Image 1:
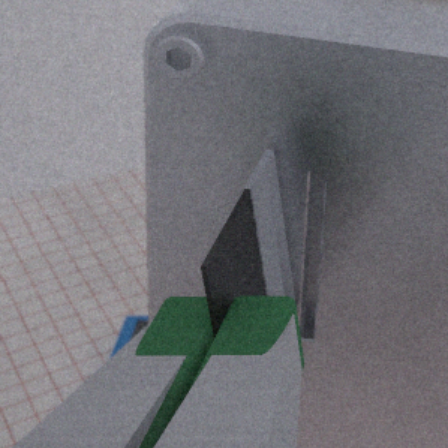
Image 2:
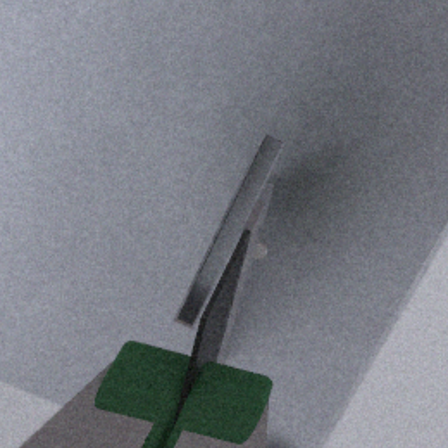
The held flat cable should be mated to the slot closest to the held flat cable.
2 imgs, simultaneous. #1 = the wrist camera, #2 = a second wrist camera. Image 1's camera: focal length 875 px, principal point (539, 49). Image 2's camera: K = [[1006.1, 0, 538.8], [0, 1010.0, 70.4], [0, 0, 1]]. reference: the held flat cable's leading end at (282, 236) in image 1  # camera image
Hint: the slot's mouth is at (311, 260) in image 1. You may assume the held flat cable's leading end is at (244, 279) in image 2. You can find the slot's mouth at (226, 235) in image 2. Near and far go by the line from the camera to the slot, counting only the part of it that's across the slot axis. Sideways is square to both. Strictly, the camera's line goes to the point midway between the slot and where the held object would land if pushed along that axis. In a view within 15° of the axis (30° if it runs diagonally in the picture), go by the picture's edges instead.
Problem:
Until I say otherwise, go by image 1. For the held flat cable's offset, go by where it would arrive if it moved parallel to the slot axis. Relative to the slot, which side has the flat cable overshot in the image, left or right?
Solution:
Left
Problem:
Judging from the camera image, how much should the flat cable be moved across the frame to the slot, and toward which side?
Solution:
5.1 mm toward the right
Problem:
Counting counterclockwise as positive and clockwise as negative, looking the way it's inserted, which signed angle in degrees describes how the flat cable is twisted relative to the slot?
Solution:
9°
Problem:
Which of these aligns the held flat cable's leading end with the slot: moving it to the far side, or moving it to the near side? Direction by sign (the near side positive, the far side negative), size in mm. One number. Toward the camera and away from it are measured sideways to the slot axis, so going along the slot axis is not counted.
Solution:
-3.1
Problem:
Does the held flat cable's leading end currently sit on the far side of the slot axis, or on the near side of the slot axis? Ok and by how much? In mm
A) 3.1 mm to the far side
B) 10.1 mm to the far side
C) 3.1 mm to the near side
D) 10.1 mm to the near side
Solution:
C
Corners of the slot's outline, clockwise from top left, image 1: (309, 173), (325, 175), (313, 340), (298, 339)
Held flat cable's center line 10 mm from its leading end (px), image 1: (261, 281)
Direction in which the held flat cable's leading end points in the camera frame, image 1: [0.00, -0.39, 0.92]
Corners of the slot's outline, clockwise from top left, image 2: (264, 136), (281, 144), (192, 326), (176, 320)
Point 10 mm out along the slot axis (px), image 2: (199, 283)
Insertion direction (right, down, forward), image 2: [0.02, -0.38, 0.92]
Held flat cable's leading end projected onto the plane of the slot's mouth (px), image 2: (245, 275)
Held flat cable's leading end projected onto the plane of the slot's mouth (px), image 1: (283, 233)
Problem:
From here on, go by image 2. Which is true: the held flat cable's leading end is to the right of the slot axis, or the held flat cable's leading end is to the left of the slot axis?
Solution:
Right
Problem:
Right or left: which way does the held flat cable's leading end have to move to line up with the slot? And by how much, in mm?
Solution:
Left, 4.3 mm
